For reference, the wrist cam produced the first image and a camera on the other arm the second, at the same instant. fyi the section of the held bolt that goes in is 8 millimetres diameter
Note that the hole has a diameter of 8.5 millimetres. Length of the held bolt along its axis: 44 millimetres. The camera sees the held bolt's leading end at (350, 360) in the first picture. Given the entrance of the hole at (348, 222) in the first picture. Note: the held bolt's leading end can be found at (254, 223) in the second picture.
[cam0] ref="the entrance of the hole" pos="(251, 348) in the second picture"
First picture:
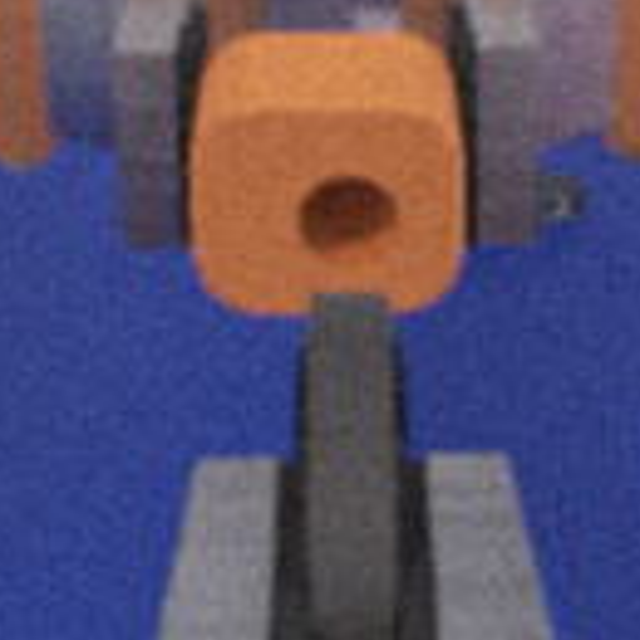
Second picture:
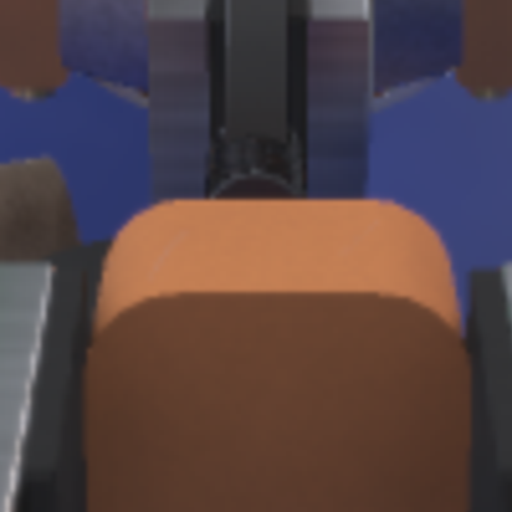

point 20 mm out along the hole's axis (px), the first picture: (350, 339)
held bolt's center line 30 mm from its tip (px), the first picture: (353, 601)
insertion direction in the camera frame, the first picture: [-0.02, -0.53, 0.85]
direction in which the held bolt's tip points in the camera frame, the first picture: [-0.02, -0.53, 0.85]
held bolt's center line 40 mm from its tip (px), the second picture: (259, 71)
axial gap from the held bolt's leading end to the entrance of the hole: 23.2 mm
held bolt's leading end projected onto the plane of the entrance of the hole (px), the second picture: (251, 348)
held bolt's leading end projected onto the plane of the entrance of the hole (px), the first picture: (348, 222)
